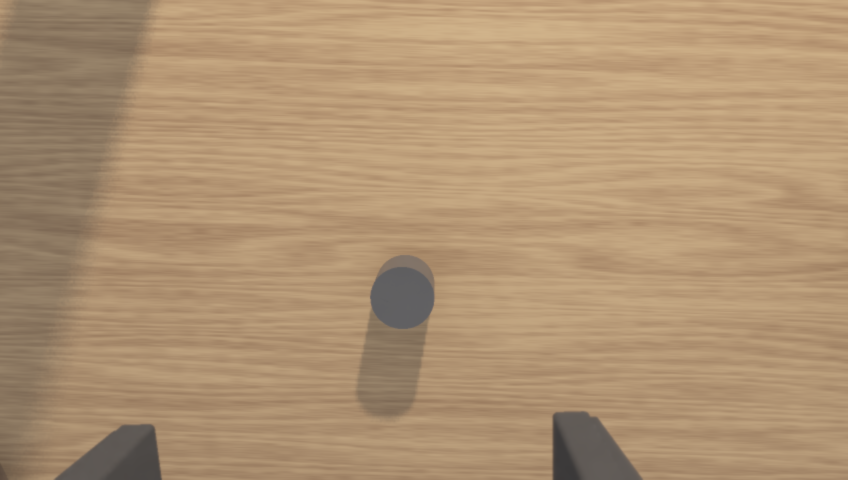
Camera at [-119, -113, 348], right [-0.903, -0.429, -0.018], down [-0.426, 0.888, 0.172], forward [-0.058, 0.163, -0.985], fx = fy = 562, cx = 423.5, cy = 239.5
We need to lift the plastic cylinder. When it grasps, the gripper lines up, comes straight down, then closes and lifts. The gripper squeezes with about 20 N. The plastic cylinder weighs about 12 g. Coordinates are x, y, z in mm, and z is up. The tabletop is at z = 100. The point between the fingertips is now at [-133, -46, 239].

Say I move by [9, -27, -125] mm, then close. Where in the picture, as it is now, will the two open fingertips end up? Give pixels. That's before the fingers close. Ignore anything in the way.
[304, 237] and [500, 229]

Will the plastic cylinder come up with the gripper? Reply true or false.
false
